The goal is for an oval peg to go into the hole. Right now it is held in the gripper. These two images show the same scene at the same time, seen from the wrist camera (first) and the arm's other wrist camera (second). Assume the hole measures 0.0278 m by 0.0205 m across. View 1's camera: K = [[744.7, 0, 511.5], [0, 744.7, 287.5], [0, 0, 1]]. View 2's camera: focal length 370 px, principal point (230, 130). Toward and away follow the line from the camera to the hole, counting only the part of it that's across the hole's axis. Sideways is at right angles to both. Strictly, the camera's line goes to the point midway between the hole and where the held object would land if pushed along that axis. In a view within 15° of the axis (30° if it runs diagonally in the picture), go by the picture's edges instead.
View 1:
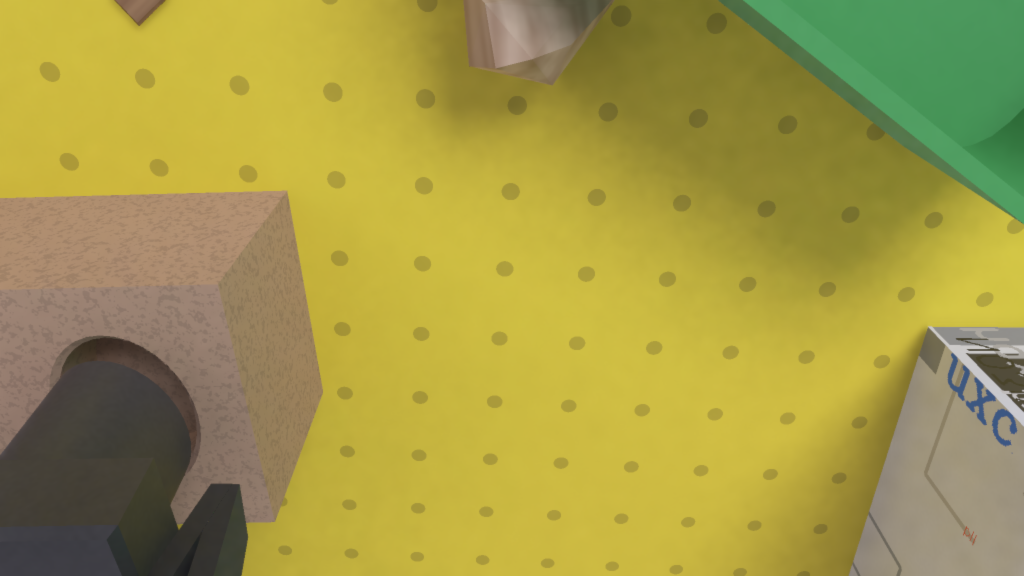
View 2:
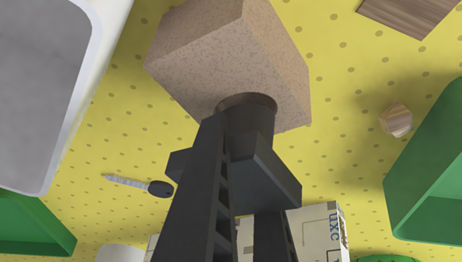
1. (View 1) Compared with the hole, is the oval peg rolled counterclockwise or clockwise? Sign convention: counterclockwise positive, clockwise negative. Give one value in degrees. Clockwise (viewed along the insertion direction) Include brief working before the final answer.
Across its leading end, its midline runs from (58, 432) to (187, 430)
Matched to the hole, that would run from (59, 433) to (187, 429)
So it's rolled about 2° clockwise
Answer: -2
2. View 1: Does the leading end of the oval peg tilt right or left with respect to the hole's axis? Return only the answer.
Left
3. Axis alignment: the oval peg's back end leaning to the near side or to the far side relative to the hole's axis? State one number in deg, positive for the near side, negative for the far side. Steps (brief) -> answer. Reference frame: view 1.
If it were straight, the oval peg would be seen about 46° from end-on
It's seen about 48° from end-on
Its back end leans 48 - 46 = 2° to the far side, so its leading end points to the near side
Answer: -2
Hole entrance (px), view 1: (126, 416)
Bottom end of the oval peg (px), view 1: (123, 431)
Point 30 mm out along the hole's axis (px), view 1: (14, 570)
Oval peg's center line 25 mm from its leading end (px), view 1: (38, 570)
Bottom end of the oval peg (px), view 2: (245, 119)
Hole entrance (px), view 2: (244, 112)
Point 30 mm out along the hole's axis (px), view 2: (239, 169)
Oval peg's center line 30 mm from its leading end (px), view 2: (235, 180)
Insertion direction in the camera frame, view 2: [0.10, -0.76, 0.65]
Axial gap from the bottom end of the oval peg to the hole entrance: 3.5 mm
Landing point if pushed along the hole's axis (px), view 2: (245, 113)
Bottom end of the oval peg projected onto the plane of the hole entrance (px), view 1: (133, 416)
